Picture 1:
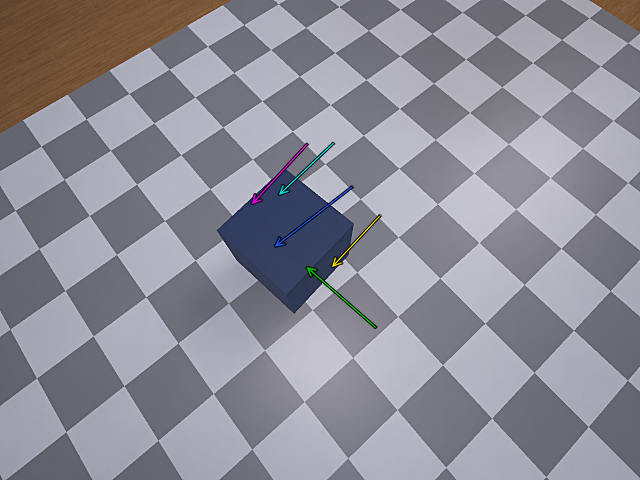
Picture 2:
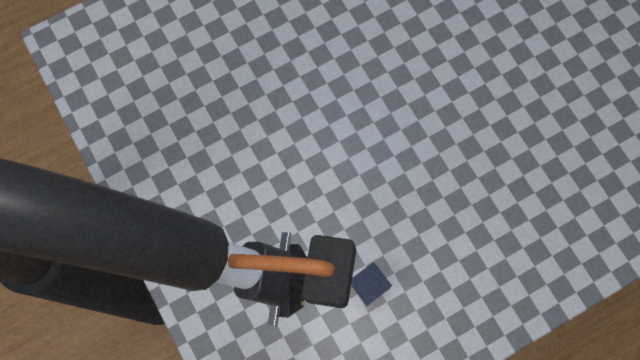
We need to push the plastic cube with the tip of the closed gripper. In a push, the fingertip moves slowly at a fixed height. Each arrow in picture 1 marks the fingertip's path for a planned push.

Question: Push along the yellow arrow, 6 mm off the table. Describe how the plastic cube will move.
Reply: It slides, and turns clockwise by about 35° (seen from above).
